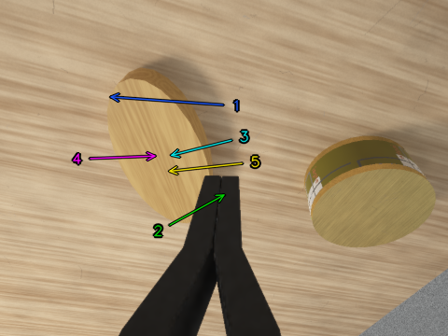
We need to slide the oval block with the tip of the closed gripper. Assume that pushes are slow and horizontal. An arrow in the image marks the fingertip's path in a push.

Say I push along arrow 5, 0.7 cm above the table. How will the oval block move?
It slides, and turns clockwise by about 15° (seen from above).
